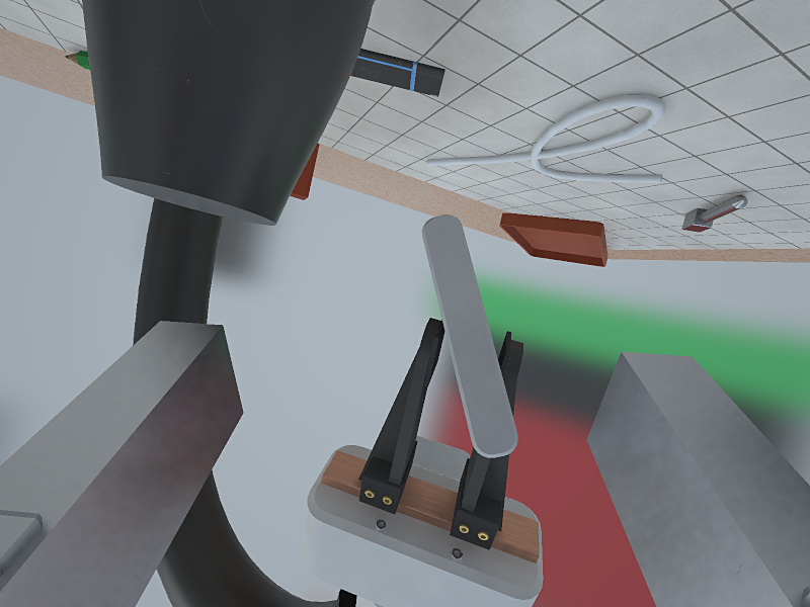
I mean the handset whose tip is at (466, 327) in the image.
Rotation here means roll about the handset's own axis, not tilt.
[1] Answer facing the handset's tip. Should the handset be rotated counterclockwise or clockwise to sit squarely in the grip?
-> Clockwise

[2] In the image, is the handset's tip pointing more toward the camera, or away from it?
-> Toward

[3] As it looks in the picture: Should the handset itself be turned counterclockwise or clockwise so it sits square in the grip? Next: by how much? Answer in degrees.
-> Clockwise, 29°

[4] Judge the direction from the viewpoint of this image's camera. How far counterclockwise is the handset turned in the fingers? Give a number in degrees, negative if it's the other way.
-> +29
